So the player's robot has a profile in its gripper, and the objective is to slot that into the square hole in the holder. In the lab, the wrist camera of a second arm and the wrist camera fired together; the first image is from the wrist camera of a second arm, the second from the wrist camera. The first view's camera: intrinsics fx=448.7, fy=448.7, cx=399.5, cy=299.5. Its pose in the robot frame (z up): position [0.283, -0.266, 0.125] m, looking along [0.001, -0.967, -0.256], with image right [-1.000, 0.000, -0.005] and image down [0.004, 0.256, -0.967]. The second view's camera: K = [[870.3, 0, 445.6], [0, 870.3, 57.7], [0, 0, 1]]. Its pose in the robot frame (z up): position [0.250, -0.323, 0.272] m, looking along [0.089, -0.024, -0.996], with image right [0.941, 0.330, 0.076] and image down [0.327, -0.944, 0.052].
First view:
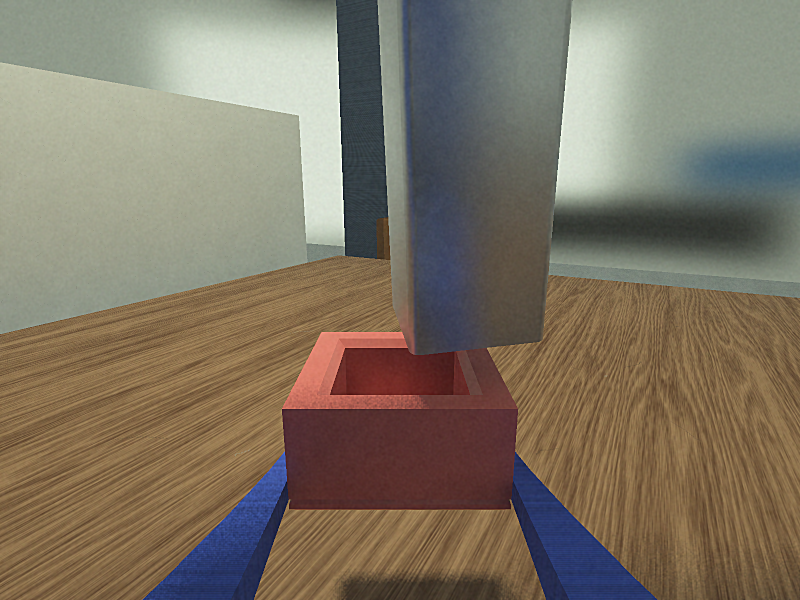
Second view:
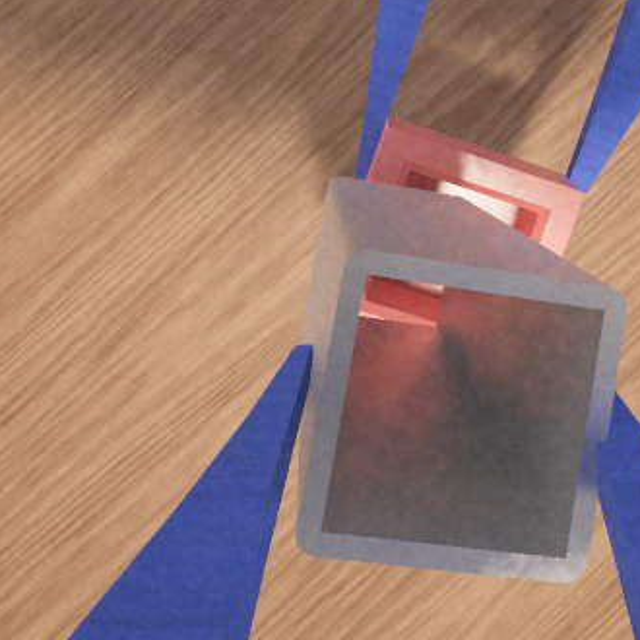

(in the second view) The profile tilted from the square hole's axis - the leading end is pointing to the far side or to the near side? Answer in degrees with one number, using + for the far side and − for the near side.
5
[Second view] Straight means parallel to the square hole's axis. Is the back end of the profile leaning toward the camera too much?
Yes
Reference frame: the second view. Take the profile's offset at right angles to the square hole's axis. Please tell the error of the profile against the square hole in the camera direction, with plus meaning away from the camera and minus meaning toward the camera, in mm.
-6 mm
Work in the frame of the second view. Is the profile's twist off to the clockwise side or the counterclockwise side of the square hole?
counterclockwise
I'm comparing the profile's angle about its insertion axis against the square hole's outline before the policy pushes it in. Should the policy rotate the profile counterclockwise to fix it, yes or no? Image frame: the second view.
No.
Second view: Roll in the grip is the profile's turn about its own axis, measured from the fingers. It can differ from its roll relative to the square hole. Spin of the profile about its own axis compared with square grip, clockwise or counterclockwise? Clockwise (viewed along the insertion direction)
clockwise
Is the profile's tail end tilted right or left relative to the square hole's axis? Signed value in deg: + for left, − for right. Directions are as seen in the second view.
-5
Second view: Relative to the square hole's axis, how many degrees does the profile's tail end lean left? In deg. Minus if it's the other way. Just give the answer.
-5
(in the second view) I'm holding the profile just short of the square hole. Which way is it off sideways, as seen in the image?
Left.
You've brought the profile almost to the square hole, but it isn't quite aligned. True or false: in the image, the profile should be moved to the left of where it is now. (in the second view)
False
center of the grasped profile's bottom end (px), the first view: (460, 320)
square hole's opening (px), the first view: (400, 362)
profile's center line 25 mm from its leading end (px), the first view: (461, 218)
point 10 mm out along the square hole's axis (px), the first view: (400, 324)
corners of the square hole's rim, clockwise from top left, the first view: (344, 341), (455, 341), (472, 390), (327, 390)
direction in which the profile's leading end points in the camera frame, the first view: [0.04, 0.93, 0.37]
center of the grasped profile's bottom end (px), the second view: (387, 257)
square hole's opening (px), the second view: (452, 258)
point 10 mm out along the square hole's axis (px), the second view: (456, 272)
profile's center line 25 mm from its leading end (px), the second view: (399, 281)
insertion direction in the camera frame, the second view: [-0.07, -0.05, 1.00]
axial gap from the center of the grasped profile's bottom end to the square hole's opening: 11 mm
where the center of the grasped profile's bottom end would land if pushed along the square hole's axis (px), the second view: (387, 244)
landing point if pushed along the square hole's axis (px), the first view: (459, 360)
